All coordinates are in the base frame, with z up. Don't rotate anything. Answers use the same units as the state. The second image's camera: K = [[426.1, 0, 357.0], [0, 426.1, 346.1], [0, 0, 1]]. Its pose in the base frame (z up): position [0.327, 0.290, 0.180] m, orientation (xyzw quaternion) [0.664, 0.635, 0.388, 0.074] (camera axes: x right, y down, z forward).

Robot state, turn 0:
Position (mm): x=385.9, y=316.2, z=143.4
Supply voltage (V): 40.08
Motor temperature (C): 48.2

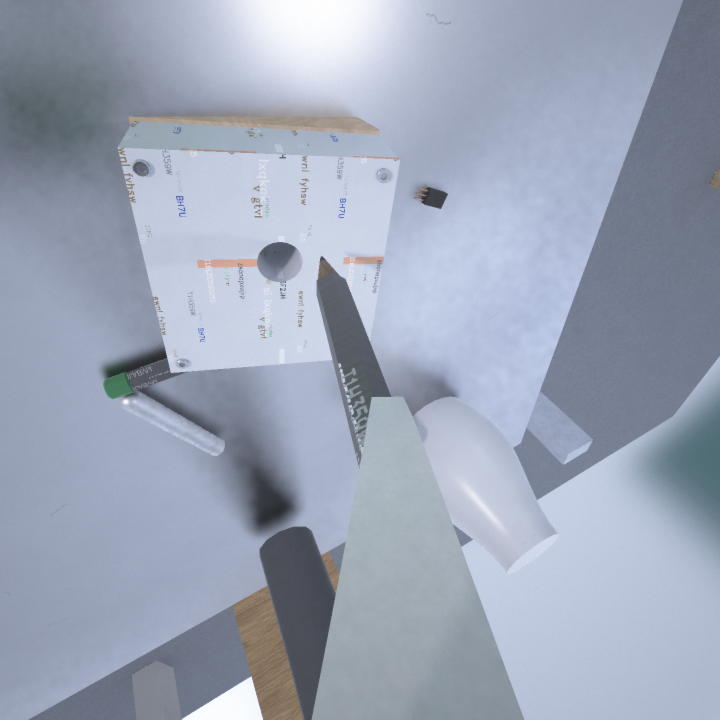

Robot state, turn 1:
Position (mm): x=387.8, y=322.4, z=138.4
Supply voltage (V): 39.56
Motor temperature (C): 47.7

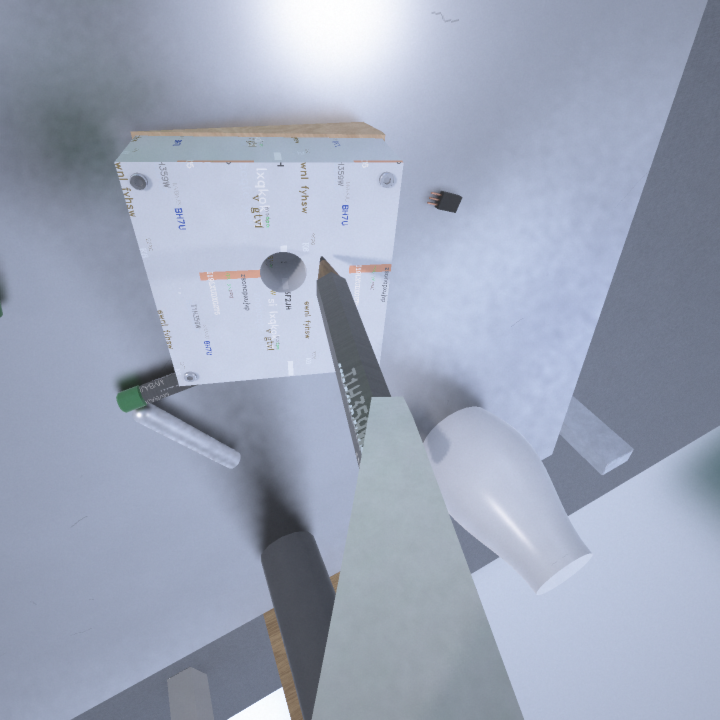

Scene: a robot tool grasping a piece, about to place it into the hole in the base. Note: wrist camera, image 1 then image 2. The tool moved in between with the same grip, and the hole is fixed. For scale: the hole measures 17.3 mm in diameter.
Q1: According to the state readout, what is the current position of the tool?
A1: x=387.8, y=322.4, z=138.4

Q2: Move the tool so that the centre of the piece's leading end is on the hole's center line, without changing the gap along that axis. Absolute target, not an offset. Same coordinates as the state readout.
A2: x=397.0, y=309.6, z=135.1
